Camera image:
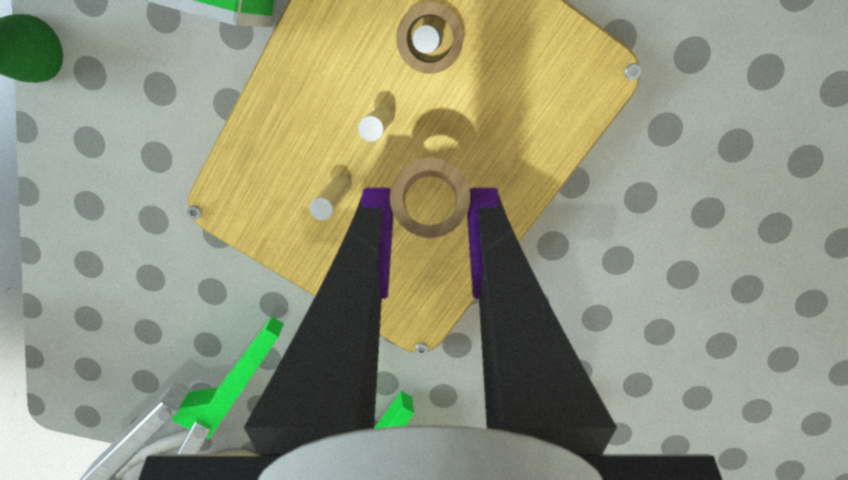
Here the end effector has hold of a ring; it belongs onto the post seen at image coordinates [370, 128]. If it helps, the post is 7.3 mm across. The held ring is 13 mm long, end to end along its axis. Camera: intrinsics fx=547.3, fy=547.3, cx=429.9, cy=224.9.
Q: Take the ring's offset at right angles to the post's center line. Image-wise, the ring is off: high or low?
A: Low
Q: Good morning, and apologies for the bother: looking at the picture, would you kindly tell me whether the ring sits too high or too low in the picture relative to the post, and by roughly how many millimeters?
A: Too low, by 18.9 mm
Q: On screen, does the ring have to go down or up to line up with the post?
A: Up
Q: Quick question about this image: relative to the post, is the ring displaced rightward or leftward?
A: It's displaced rightward.
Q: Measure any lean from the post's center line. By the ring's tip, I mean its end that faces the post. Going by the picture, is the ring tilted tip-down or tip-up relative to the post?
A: tip-down
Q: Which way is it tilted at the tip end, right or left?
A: left
